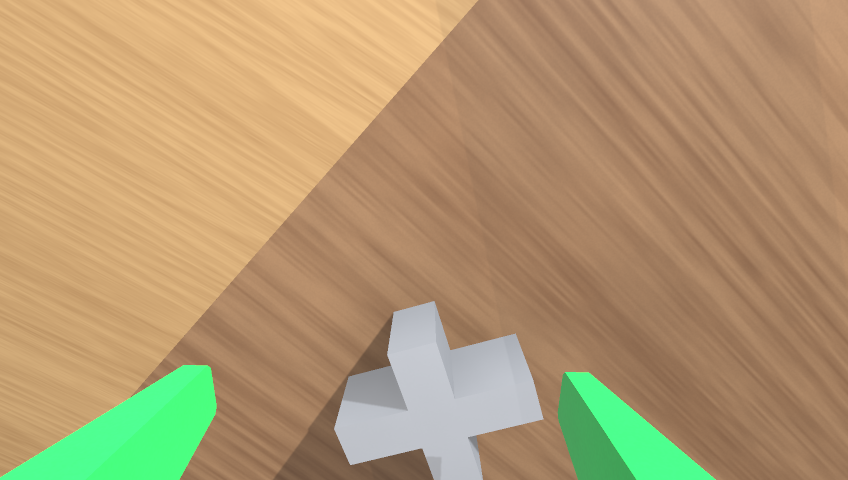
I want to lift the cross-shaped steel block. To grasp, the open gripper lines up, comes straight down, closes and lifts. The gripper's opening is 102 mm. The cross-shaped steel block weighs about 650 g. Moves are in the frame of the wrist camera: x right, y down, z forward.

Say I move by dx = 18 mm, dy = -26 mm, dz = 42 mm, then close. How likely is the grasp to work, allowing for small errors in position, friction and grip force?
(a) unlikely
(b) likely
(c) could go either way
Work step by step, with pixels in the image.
Open fingertips: (311, 285) and (571, 290)
Their height above the table: 17 mm
Way in: clear.
Between the pads: nothing. They close 6 mm to the side of it.
Answer: a
